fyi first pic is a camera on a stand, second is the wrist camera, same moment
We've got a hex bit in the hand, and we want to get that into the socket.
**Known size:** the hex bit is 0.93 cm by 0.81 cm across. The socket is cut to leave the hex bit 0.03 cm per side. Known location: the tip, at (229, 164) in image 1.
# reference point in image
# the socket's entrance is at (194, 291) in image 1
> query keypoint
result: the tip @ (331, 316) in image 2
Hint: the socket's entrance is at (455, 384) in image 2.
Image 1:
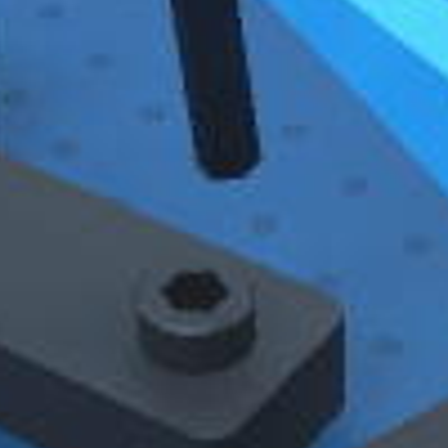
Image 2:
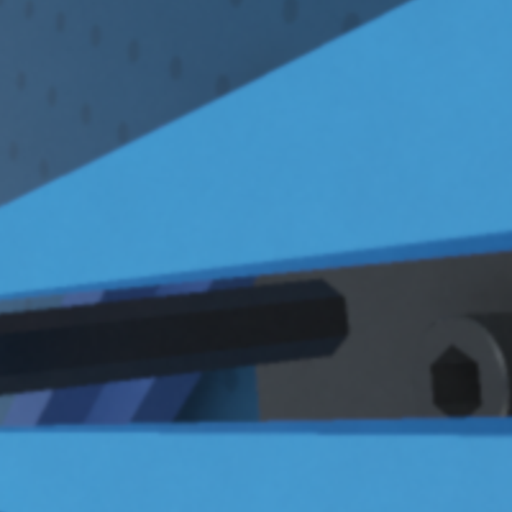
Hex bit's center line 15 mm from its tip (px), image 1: (216, 79)

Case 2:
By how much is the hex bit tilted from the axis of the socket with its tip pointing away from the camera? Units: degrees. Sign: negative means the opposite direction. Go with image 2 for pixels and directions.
-4.3
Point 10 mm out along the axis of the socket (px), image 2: (385, 389)
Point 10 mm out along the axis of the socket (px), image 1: (192, 236)

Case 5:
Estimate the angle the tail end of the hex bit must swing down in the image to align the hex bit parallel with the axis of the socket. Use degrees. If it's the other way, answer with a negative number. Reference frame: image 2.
-3.1

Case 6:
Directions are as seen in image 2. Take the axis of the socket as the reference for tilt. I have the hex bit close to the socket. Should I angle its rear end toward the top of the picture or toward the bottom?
Top
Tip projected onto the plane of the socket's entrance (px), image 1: (233, 257)
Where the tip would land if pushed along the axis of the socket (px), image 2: (451, 310)
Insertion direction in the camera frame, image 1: [0.07, 0.85, 0.52]
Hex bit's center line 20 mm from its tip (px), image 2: (175, 334)

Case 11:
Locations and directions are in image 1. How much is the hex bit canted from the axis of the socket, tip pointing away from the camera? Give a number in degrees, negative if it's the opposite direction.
0.0
